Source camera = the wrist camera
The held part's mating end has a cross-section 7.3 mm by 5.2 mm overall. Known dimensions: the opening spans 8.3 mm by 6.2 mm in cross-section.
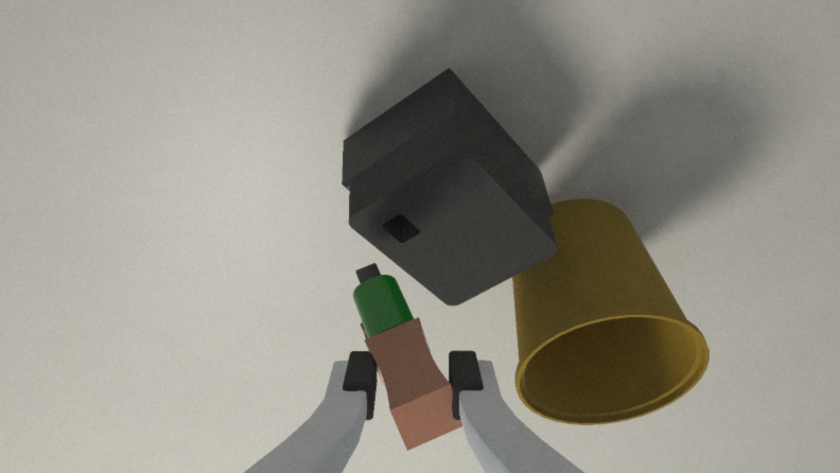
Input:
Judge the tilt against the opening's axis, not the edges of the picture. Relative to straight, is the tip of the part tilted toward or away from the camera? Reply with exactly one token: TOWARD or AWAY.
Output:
AWAY
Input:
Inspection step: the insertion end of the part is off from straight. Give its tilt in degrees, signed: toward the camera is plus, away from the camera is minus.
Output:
-5°
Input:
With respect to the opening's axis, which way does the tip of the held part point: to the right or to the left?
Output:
left
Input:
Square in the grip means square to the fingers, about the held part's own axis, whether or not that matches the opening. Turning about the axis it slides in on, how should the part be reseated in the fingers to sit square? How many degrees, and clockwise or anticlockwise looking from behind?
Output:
13 degrees clockwise
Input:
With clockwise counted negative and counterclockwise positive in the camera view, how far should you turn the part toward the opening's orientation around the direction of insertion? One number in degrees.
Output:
+26°
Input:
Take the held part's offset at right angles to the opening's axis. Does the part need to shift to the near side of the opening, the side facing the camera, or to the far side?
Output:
near
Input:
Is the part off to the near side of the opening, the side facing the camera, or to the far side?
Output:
far
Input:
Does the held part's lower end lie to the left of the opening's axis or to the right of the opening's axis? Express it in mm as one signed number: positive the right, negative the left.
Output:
-8
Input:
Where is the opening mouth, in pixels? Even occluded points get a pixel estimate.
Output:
(401, 228)
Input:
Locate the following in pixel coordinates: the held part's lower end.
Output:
(369, 276)
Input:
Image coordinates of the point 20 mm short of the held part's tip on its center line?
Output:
(394, 337)
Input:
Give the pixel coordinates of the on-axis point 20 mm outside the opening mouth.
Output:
(404, 293)
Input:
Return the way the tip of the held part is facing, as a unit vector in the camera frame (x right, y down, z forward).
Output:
[-0.32, -0.56, 0.76]
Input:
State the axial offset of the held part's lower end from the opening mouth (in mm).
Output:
8
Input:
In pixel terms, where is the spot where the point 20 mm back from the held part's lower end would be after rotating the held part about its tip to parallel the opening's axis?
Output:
(369, 346)
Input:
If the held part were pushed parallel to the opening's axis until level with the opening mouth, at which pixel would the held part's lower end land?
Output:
(368, 250)
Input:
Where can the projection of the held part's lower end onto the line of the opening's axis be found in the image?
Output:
(402, 254)
